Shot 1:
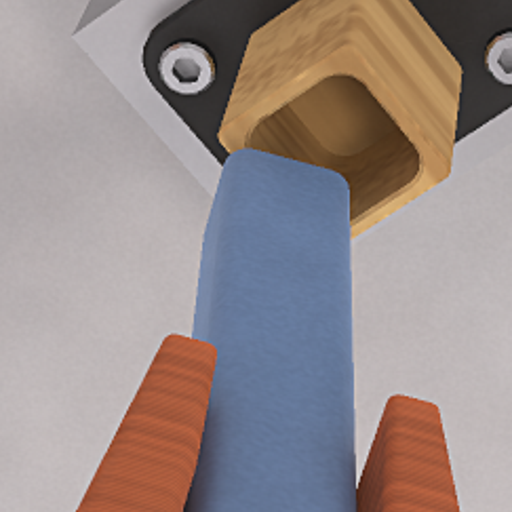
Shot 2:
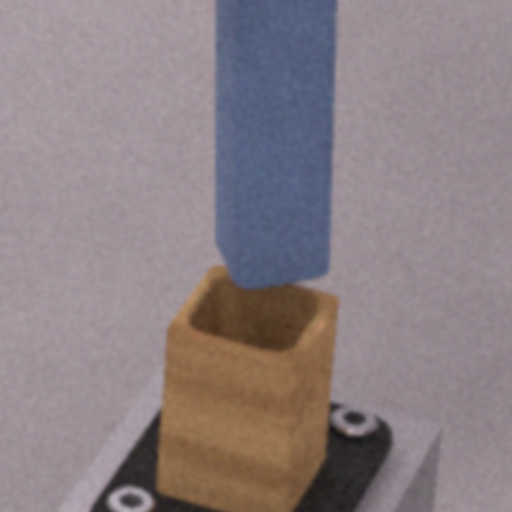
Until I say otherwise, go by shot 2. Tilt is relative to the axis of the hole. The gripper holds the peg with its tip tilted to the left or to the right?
The tip is tilted to the right.
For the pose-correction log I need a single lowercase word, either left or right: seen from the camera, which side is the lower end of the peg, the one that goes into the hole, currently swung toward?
right
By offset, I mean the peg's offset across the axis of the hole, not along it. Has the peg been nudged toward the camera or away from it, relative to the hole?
Away from it
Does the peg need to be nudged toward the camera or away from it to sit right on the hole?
Toward it
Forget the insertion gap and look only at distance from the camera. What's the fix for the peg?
Move it toward the camera.
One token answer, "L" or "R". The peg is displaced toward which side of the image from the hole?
R
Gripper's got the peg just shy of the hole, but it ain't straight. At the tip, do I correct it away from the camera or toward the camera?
Toward
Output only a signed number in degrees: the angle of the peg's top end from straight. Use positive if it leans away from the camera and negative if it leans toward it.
-5.7
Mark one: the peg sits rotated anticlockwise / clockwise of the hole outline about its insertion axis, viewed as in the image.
anticlockwise
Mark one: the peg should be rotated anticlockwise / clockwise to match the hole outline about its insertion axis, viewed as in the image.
clockwise
